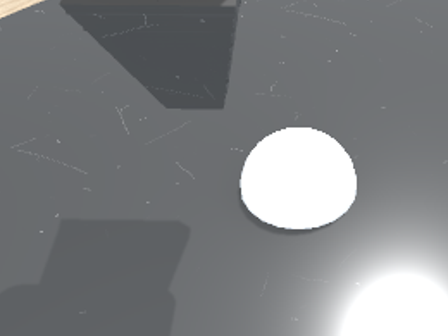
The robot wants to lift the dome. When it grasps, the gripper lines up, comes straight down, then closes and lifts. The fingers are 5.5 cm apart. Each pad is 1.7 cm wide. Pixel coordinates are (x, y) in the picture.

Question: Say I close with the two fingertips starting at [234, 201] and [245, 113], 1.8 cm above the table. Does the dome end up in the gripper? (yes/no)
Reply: no
